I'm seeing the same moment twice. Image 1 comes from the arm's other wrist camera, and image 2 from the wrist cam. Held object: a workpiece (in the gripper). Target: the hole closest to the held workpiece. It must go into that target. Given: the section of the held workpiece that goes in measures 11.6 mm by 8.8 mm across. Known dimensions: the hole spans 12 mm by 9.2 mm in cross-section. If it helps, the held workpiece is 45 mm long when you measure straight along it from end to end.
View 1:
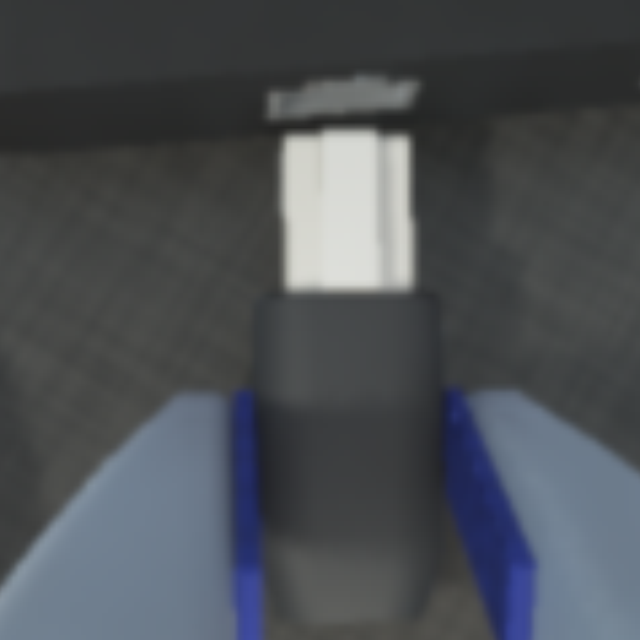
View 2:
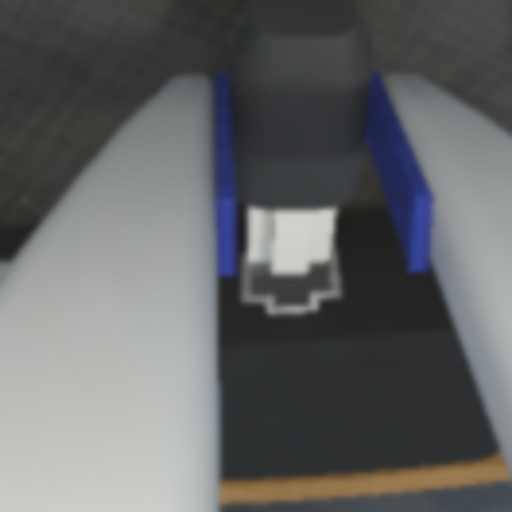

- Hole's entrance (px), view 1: (341, 100)
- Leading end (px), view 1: (344, 143)
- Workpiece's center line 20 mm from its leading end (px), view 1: (347, 351)
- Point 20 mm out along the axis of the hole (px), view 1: (363, 309)
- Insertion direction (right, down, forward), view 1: [-0.08, -0.96, 0.26]
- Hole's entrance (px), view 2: (290, 275)
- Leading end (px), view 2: (287, 245)
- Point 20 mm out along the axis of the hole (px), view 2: (285, 187)
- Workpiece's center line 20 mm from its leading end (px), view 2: (294, 152)
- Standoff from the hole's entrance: 3.5 mm
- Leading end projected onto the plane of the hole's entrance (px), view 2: (288, 259)
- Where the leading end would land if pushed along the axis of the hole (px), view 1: (340, 108)
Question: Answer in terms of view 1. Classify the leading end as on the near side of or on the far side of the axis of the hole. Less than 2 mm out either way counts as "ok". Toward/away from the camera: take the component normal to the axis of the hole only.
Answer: Far side
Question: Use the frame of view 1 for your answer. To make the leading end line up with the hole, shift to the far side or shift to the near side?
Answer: Near side
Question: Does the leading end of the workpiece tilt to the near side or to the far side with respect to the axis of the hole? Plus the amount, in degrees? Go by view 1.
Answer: 1° to the far side
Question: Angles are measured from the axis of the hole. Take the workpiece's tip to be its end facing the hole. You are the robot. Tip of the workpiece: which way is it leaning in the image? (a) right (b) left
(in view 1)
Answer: a
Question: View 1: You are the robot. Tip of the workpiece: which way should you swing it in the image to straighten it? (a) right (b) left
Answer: b
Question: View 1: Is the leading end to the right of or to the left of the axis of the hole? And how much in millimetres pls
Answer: 0.2 mm left
